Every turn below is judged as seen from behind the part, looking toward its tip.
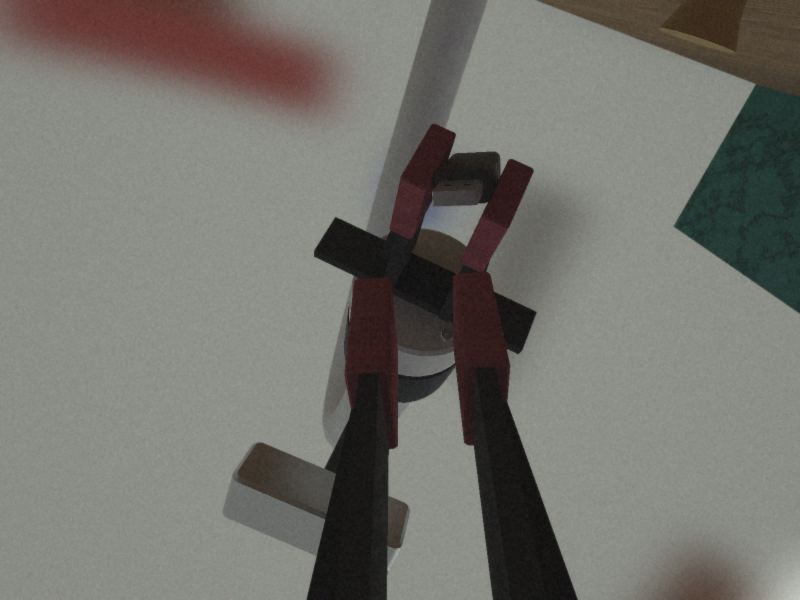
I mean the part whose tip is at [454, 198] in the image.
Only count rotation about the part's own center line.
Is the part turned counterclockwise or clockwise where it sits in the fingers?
Clockwise
